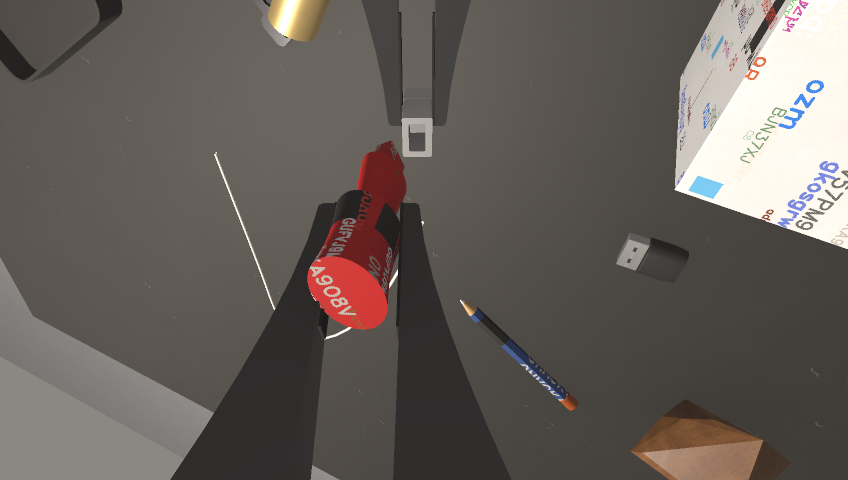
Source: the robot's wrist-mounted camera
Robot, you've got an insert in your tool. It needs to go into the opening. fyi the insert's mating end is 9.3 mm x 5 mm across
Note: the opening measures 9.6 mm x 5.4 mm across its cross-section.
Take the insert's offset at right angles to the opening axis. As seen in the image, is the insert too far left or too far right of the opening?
Too far left

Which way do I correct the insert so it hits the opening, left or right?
right

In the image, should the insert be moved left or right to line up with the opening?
Right

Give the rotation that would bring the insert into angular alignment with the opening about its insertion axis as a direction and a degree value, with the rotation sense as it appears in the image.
clockwise 22 deg

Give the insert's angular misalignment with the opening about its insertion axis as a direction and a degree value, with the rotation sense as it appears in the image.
anticlockwise 22 deg

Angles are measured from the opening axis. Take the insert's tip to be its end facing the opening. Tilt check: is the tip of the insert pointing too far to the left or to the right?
right

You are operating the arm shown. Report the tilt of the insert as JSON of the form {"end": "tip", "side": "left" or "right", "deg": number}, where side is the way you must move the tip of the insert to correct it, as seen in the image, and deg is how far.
{"end": "tip", "side": "left", "deg": 6}

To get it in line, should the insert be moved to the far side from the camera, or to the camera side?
To the far side from the camera, 2 mm.

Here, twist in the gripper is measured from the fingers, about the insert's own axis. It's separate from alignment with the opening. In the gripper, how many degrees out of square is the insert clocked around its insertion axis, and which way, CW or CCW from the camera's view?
22° CCW

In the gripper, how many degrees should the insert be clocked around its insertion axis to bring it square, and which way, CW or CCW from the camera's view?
22° CW
